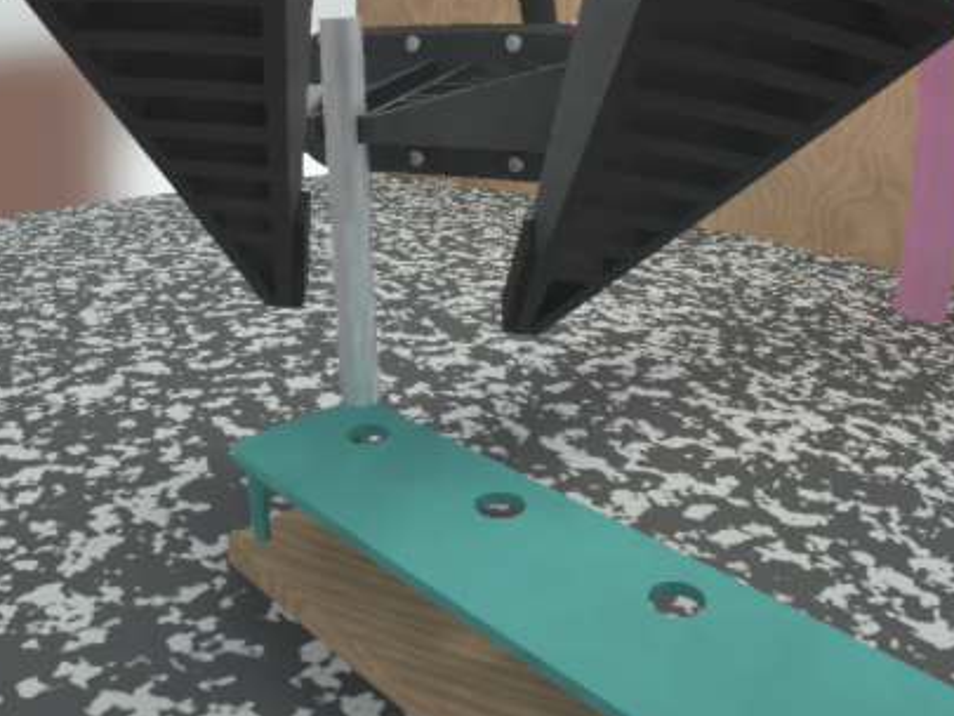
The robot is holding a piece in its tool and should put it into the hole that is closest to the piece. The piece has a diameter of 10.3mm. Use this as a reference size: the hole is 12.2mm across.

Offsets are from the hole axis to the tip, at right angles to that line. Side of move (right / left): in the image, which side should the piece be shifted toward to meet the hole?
Right
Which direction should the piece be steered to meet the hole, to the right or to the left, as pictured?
It should be steered to the right.
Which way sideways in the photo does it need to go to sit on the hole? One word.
right
